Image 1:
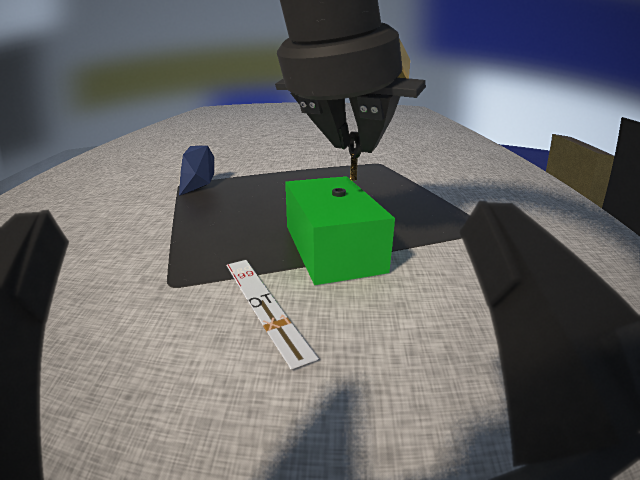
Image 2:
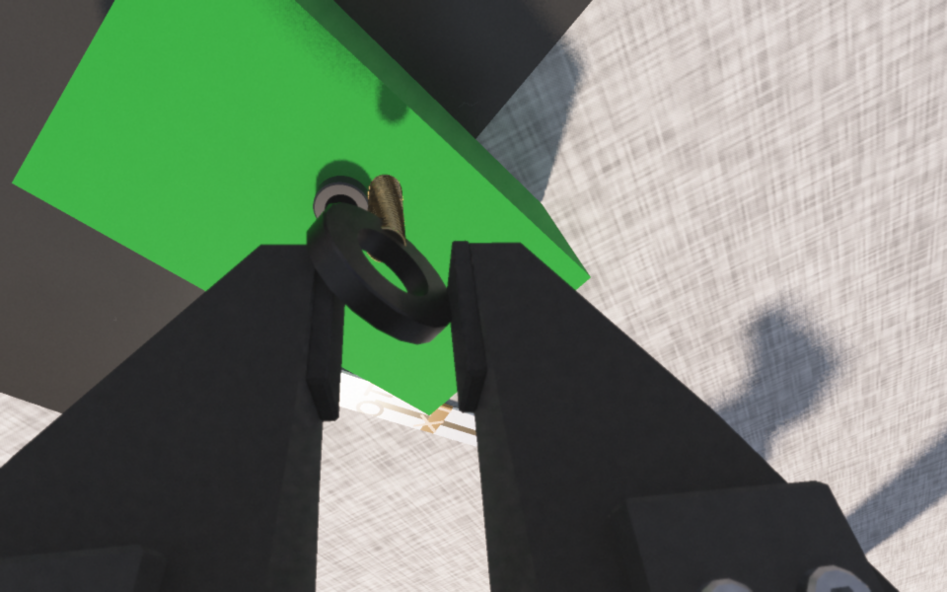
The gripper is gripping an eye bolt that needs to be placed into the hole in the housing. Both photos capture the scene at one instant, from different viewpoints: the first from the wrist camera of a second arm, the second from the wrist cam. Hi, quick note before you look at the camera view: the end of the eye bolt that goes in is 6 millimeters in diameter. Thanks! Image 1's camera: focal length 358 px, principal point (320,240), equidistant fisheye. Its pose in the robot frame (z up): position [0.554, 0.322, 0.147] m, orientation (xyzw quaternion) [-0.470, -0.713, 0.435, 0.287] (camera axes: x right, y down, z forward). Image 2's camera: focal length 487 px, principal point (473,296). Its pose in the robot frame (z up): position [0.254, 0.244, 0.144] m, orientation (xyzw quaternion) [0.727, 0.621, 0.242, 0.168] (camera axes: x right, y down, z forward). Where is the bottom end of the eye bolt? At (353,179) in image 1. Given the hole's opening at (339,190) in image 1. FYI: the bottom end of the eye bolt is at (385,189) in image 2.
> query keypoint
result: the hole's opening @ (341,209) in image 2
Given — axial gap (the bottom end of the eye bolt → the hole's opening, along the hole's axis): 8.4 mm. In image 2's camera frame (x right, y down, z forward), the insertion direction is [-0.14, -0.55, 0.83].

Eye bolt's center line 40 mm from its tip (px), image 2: (385,316)
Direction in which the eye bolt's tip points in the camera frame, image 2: [-0.15, -0.54, 0.83]
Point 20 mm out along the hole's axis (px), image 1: (339,166)
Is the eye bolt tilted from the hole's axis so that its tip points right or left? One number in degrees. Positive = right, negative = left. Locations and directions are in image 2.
0
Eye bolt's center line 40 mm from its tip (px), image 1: (355,131)
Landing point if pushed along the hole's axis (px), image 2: (385,173)
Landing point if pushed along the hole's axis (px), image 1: (353,189)
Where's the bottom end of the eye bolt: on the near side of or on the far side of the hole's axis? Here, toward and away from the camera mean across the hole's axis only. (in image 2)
Near side
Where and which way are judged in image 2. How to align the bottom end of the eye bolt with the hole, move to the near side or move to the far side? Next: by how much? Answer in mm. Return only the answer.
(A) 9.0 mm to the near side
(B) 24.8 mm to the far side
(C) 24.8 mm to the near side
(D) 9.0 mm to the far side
D
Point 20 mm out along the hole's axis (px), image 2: (332,257)
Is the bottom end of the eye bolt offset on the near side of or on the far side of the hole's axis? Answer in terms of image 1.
Far side
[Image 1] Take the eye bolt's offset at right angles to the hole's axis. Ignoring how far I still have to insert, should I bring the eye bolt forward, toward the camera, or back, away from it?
I should bring it forward.
